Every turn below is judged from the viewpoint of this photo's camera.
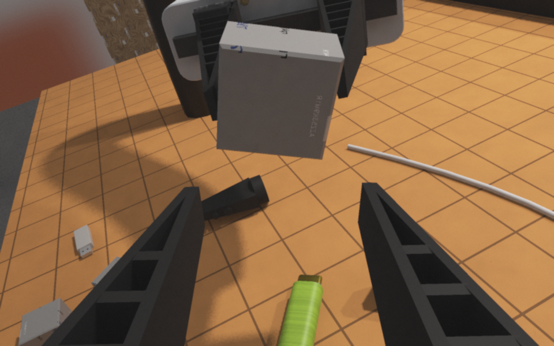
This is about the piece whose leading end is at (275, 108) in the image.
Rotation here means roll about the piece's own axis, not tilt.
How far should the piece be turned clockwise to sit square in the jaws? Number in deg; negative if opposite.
-18
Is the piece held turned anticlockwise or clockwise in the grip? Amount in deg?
Clockwise, 18 deg
